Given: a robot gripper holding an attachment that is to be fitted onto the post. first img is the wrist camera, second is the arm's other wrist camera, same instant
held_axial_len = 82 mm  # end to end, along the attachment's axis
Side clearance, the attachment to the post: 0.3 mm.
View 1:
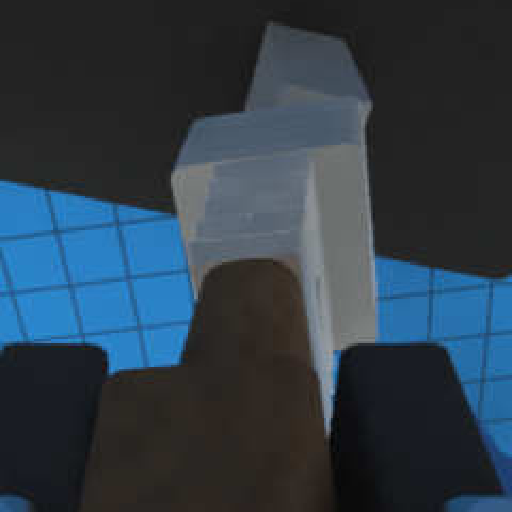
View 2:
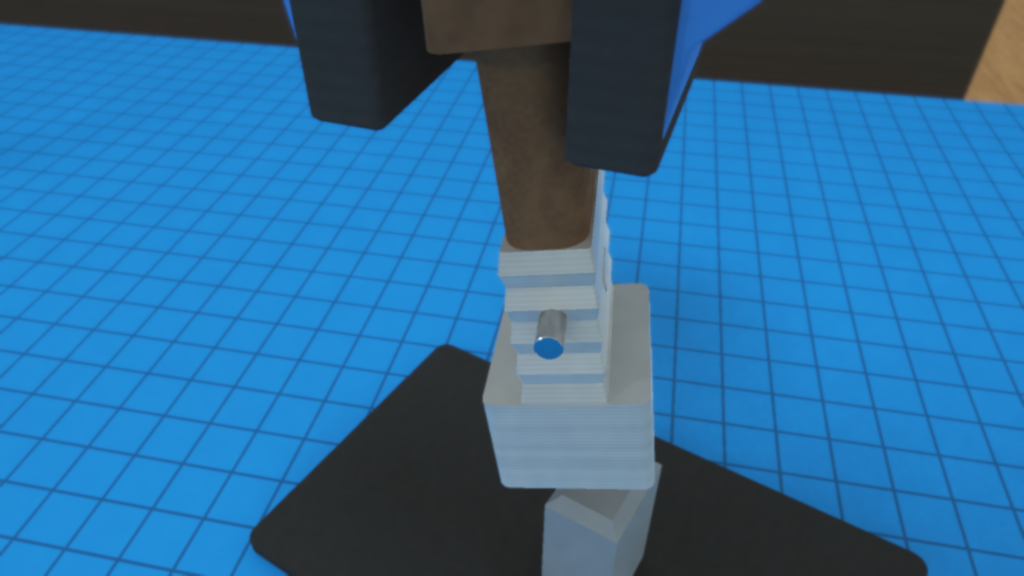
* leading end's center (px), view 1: (286, 205)
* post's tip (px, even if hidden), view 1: (311, 158)
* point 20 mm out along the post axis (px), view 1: (329, 223)
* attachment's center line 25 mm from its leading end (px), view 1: (272, 297)
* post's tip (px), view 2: (605, 477)
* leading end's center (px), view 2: (581, 421)
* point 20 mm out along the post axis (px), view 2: (616, 394)
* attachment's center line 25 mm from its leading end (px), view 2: (565, 288)
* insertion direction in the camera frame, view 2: [0.00, 0.77, 0.63]
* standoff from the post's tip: 13.0 mm
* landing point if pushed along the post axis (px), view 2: (577, 473)
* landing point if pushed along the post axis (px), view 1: (278, 164)
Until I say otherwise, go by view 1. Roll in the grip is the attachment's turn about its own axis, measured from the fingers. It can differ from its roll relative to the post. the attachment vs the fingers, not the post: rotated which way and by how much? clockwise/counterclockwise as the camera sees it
counterclockwise, 12°
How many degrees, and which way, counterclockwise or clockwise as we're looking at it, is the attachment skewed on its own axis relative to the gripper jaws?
12 degrees counterclockwise
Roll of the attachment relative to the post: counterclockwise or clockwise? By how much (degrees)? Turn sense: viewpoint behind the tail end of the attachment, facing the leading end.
24° counterclockwise
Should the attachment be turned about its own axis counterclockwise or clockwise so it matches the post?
clockwise
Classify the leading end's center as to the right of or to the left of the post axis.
left
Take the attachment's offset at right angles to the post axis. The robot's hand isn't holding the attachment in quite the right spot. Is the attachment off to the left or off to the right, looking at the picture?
It's off to the left.
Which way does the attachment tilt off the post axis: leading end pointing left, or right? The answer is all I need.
right
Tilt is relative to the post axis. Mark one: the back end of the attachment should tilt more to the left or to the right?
right
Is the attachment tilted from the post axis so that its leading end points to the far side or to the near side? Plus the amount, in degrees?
4° to the far side
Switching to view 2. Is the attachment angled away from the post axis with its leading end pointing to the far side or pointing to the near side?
near side
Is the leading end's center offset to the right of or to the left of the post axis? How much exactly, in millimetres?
4.7 mm left
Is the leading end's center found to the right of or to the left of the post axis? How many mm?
4.7 mm left
